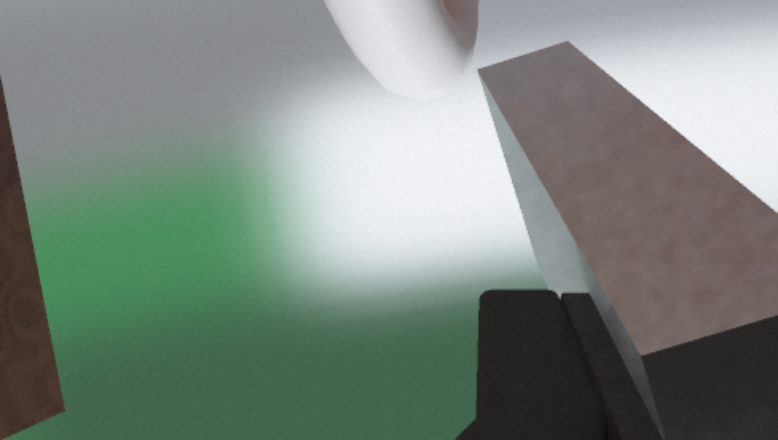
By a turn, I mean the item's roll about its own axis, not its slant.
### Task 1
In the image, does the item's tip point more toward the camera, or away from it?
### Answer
away
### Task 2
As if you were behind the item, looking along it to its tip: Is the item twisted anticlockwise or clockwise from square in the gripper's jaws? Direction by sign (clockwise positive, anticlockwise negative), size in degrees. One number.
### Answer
-18
